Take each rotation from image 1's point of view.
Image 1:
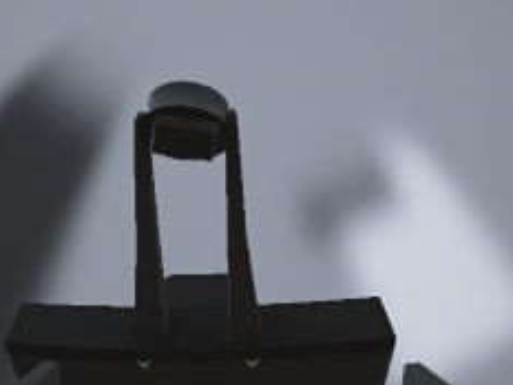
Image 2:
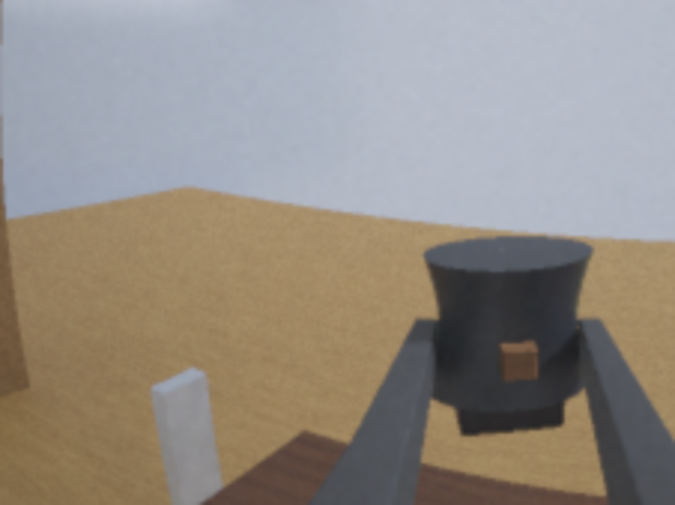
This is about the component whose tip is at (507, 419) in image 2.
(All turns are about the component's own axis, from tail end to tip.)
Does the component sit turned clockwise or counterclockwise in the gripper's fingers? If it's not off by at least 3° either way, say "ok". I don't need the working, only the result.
Clockwise
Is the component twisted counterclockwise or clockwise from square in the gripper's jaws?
Clockwise
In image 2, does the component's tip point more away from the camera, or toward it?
Away
